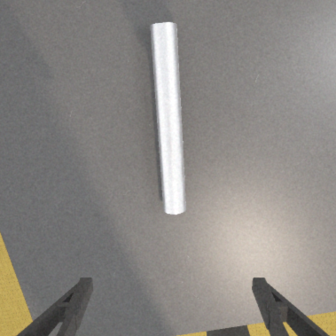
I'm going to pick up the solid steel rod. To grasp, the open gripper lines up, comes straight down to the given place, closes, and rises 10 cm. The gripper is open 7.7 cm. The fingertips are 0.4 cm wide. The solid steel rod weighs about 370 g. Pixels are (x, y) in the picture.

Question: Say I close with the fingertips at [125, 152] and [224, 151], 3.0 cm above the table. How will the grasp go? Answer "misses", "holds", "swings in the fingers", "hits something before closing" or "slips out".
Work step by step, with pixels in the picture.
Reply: Way in: clear.
Between the pads: nothing. They close 1.0 cm short of it.
Answer: misses
